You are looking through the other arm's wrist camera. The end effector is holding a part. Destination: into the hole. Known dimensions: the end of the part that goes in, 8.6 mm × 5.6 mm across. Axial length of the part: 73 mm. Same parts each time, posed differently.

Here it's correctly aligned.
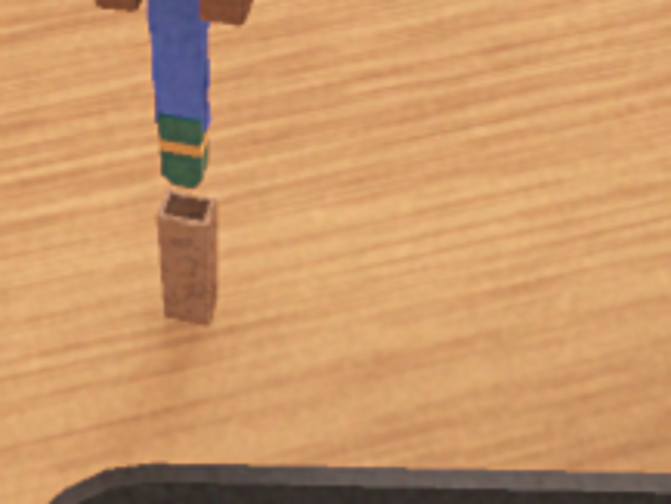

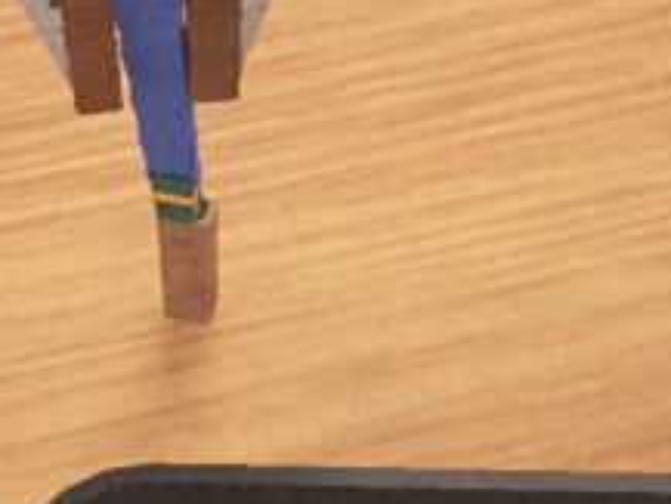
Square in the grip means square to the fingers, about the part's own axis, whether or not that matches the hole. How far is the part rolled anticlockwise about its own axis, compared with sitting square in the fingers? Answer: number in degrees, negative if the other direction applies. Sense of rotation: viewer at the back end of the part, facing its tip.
-19

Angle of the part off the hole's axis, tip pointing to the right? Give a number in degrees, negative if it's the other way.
3

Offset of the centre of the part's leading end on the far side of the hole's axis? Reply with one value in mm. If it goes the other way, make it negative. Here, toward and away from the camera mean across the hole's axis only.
-4.0
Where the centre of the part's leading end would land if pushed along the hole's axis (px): (181, 221)
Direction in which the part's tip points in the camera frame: [0.11, 0.55, 0.83]

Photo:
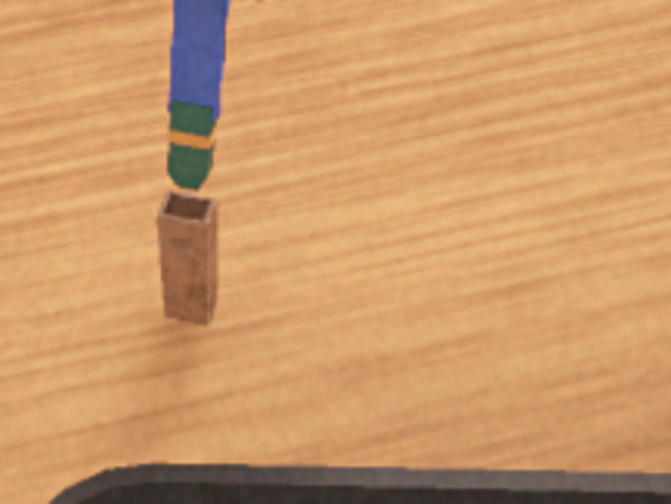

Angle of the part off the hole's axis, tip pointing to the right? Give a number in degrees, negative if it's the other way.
-5

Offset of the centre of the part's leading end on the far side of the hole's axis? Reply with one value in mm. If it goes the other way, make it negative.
1.7
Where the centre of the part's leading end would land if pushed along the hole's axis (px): (189, 201)
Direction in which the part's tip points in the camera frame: [-0.03, 0.87, 0.50]

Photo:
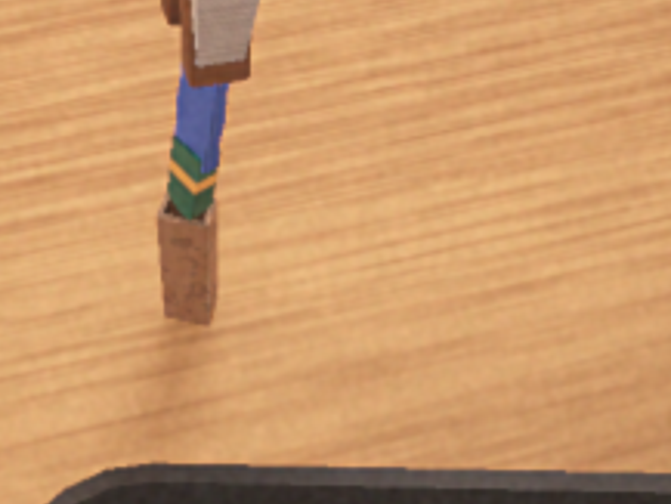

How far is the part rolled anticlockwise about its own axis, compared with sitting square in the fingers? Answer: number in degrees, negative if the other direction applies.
27

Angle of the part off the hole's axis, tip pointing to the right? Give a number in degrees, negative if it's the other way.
-6

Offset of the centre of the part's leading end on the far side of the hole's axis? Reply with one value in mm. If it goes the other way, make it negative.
-1.4
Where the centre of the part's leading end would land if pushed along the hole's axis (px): (188, 212)
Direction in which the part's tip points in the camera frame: [-0.05, 0.70, 0.71]

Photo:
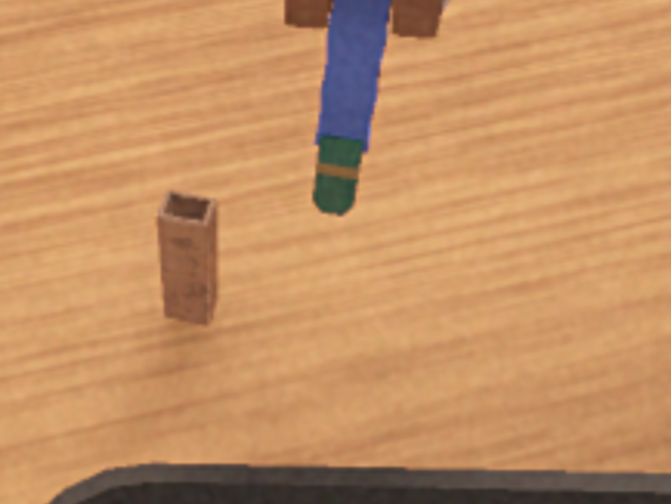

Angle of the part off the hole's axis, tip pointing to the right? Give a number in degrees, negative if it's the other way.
-1
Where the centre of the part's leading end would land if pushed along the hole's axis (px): (332, 211)
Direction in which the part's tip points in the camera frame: [0.02, 0.80, 0.60]

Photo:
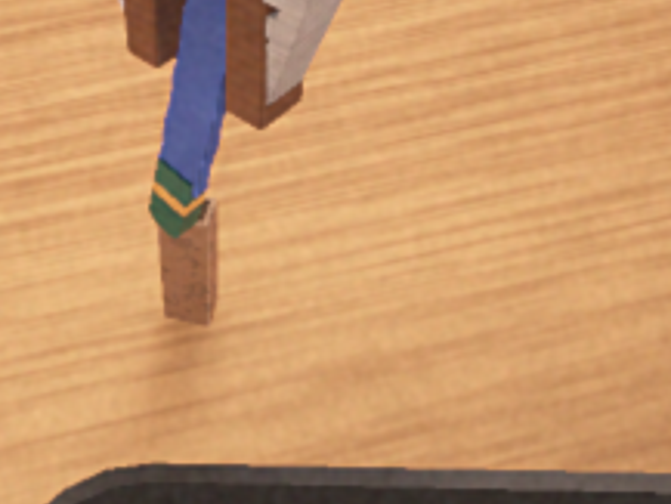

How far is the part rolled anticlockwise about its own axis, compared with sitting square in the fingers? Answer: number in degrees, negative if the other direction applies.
0

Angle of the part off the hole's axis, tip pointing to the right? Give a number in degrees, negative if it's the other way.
-9

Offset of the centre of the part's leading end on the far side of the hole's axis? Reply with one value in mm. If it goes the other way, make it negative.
-9.6
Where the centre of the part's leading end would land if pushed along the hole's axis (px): (171, 242)
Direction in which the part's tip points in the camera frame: [-0.11, 0.64, 0.76]

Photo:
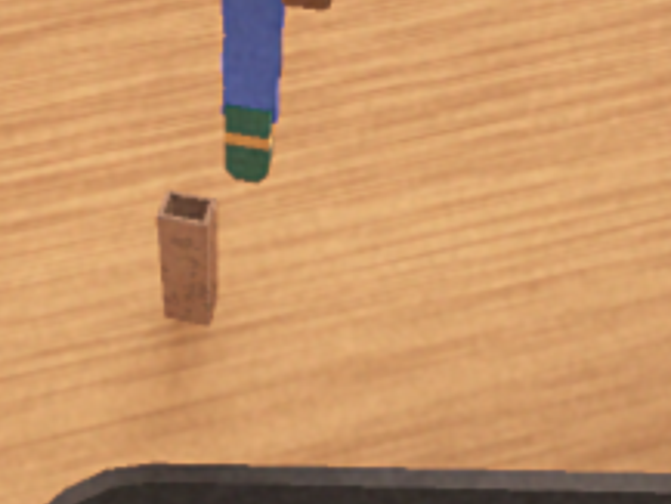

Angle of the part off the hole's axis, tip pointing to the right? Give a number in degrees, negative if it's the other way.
0

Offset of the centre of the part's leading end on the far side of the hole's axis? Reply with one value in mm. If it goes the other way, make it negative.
-2.9
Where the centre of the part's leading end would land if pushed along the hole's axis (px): (247, 217)
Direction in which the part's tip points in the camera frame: [0.06, 0.71, 0.70]
